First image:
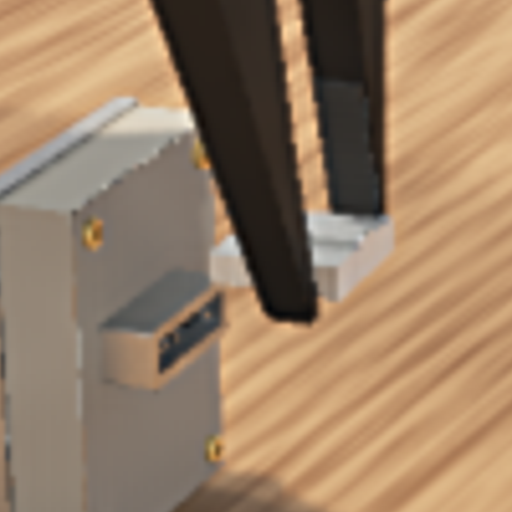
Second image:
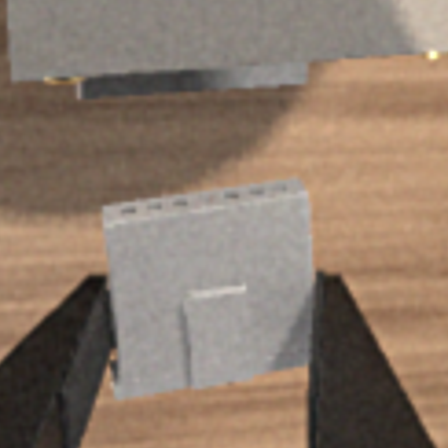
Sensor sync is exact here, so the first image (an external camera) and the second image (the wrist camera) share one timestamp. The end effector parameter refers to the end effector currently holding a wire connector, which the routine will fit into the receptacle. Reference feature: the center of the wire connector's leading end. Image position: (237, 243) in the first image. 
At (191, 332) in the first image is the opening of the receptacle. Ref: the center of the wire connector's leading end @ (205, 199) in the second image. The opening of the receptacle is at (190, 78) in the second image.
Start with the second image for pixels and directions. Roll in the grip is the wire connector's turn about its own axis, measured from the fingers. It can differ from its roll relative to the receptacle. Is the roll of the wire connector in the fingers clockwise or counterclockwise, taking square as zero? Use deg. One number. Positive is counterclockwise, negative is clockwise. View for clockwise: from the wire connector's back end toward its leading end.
-14

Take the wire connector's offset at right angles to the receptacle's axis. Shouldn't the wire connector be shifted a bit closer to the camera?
No

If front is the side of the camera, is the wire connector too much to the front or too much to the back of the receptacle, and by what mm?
Too much to the front, 17.3 mm.

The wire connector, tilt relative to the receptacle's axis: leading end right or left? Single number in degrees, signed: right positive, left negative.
-3

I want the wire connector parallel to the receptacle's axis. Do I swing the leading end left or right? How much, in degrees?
3 degrees right
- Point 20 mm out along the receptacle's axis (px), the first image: (300, 348)
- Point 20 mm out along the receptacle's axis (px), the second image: (194, 223)
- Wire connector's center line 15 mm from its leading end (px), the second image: (214, 313)
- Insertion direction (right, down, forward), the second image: [0.02, -0.97, -0.24]
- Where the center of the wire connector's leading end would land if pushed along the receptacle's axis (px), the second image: (203, 124)
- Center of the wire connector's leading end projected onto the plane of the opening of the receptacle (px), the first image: (186, 237)

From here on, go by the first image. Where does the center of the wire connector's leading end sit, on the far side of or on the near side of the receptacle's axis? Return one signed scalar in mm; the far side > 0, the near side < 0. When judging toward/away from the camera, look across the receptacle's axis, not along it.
-7.5

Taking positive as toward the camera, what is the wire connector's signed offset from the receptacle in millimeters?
+7.5 mm

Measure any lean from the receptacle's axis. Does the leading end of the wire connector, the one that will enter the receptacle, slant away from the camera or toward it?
toward

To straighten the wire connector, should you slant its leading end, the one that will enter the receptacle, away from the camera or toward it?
away
